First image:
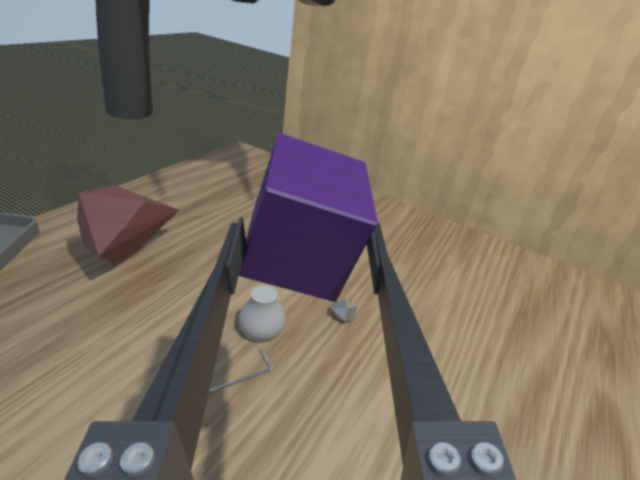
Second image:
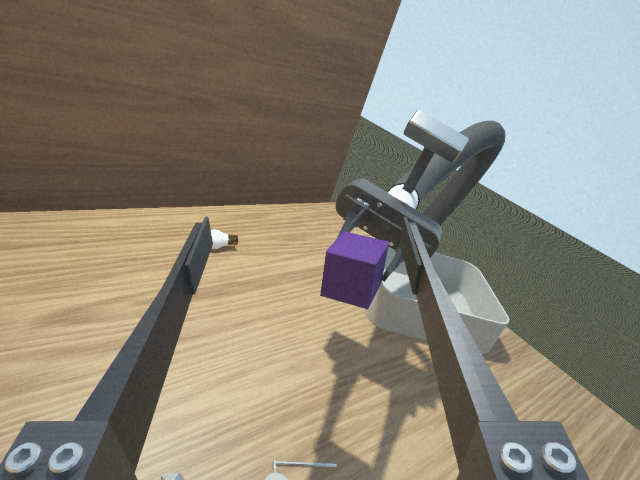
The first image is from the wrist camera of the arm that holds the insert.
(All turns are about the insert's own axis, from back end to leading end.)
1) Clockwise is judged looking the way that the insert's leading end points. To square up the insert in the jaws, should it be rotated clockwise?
no
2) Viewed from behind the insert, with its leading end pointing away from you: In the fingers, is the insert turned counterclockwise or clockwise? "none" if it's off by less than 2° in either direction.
clockwise
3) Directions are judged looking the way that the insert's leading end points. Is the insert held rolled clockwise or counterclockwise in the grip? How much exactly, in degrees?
clockwise, 20.1°
